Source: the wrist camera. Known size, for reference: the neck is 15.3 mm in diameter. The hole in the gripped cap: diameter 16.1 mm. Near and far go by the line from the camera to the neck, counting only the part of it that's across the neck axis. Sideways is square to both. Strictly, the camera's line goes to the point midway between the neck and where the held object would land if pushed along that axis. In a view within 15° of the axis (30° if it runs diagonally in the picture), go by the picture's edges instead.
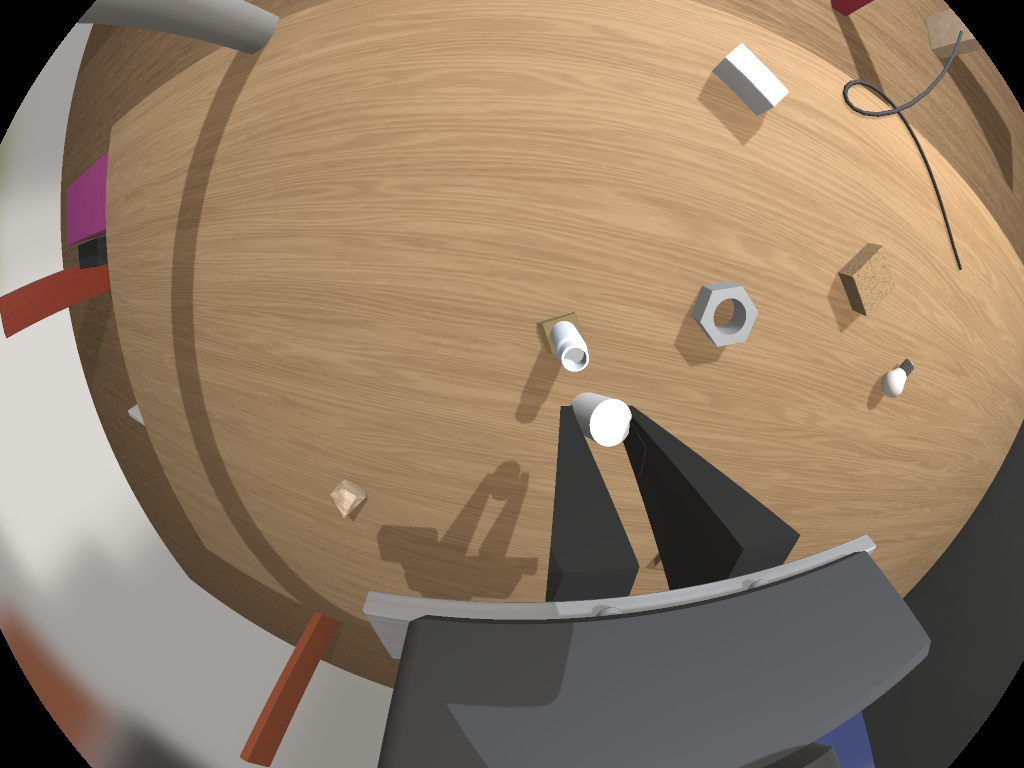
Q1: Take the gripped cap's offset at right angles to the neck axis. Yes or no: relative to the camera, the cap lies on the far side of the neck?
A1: Yes

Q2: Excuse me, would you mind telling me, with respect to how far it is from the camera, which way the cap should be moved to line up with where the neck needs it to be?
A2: Nearer the camera

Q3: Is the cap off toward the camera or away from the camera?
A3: away from the camera

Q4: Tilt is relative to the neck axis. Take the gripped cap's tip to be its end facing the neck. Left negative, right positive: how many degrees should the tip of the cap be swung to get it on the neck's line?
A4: 19°

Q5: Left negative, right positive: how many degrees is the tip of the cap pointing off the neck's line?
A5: -19°

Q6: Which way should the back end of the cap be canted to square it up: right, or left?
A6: It should be canted left.

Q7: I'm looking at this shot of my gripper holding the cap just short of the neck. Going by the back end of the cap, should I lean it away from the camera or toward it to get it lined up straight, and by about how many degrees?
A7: Away from the camera, 10°

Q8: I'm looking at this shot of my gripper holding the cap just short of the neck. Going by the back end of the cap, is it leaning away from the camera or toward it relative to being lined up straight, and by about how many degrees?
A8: Toward the camera, 10°
